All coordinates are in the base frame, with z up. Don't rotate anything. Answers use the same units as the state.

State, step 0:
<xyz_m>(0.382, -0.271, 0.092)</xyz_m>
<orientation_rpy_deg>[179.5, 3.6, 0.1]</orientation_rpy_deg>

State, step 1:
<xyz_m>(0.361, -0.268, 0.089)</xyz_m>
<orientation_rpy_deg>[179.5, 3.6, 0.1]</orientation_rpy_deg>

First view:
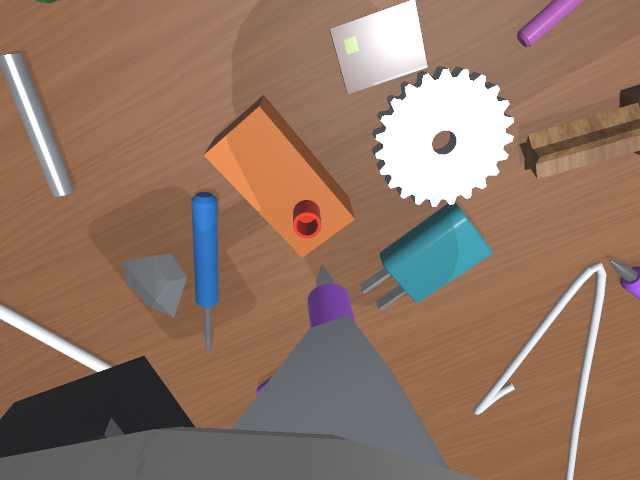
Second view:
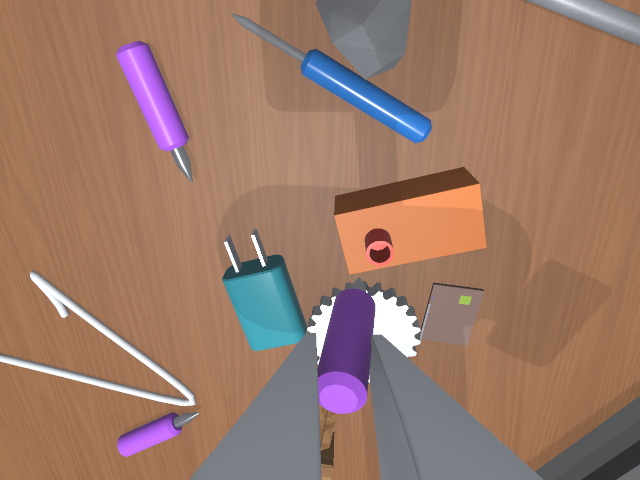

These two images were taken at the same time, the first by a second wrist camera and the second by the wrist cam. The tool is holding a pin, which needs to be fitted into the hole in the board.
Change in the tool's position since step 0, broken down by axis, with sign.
(-0.021, 0.003, -0.003)
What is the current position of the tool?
(0.361, -0.268, 0.089)
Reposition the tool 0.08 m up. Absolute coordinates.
(0.361, -0.268, 0.169)
